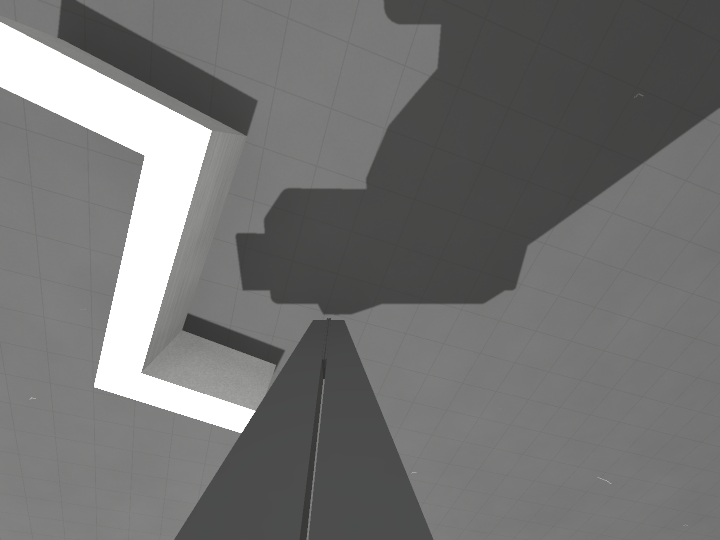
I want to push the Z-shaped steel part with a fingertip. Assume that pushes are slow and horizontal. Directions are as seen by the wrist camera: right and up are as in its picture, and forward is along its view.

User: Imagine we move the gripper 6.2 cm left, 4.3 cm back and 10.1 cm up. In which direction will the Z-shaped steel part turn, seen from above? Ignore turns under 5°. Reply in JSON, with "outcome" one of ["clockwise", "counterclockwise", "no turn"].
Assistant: {"outcome": "counterclockwise"}
